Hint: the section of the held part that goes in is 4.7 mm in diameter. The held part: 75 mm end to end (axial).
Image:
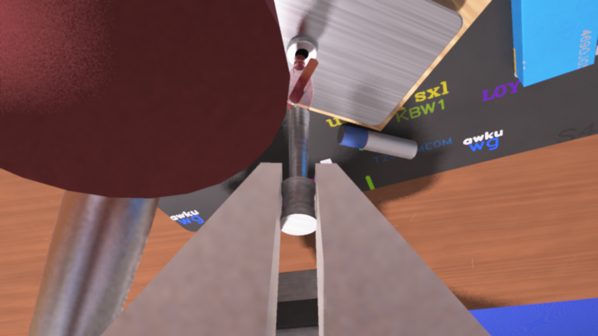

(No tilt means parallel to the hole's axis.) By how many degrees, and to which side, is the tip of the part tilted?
2.8° to the right

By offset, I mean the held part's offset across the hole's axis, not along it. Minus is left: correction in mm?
1.1 mm

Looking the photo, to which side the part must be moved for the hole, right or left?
Right

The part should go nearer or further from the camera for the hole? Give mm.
Nearer, 1.8 mm.

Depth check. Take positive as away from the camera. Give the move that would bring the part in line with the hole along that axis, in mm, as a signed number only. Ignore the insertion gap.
-1.8

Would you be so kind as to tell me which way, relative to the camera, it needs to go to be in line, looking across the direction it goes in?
Toward the camera
